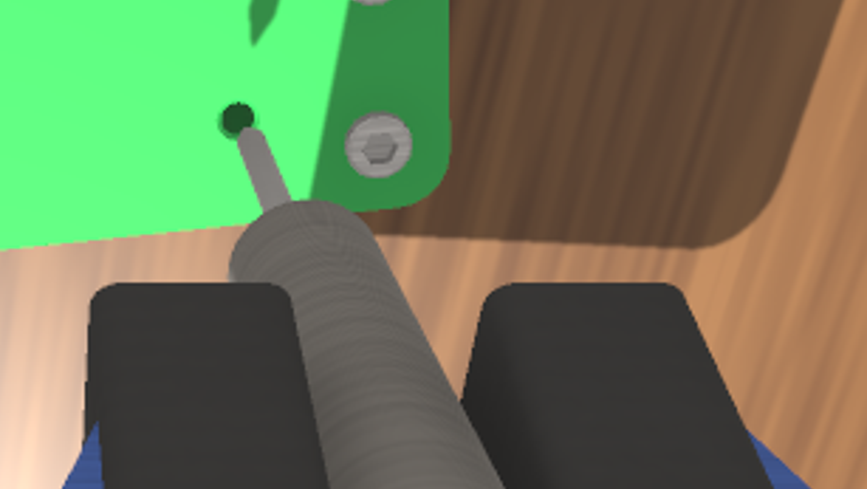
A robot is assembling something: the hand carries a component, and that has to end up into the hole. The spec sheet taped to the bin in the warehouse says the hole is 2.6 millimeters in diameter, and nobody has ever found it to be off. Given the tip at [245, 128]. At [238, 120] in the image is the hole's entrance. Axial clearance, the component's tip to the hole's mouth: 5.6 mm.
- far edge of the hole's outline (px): [242, 135]
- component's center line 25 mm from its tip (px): [297, 256]
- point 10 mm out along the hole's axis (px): [251, 163]
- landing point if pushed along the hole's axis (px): [238, 105]

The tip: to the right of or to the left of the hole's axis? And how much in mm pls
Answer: right, 0.4 mm

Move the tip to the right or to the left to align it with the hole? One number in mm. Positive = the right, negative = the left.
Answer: -0.4

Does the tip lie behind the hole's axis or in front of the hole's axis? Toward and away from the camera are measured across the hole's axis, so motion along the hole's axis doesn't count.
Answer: in front

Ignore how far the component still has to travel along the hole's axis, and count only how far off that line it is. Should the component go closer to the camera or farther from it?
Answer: Farther

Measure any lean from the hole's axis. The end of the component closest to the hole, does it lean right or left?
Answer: It leans left.

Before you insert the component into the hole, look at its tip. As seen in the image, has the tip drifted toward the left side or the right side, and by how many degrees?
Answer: The left side, 2 degrees
